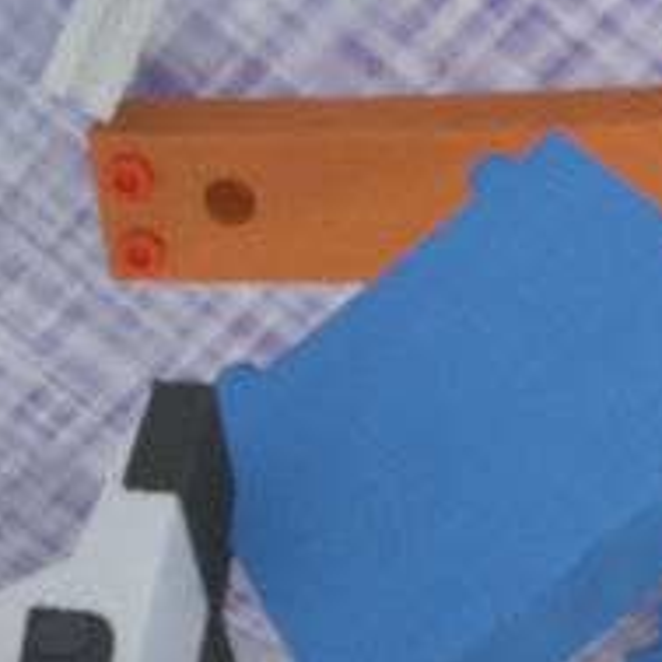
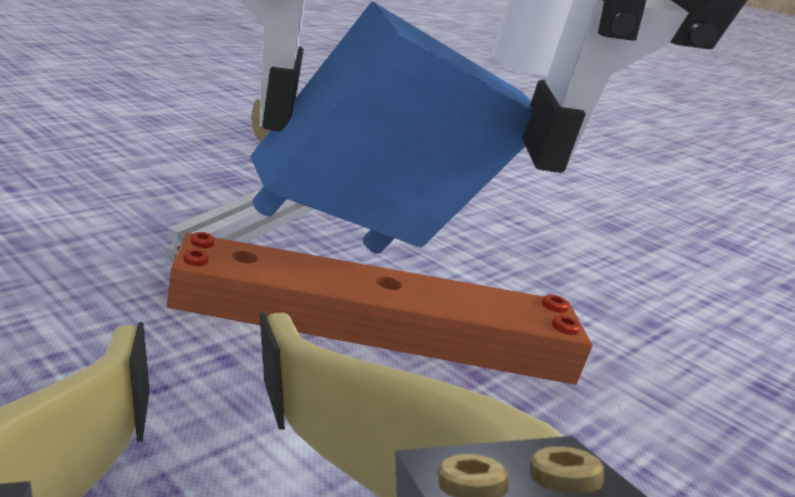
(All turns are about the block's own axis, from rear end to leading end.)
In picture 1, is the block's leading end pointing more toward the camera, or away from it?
away

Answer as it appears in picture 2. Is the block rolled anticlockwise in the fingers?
yes

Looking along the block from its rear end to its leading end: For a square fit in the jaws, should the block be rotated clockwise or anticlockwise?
clockwise

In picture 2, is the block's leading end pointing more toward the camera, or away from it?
away

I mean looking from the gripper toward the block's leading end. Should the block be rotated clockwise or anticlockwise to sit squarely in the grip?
clockwise
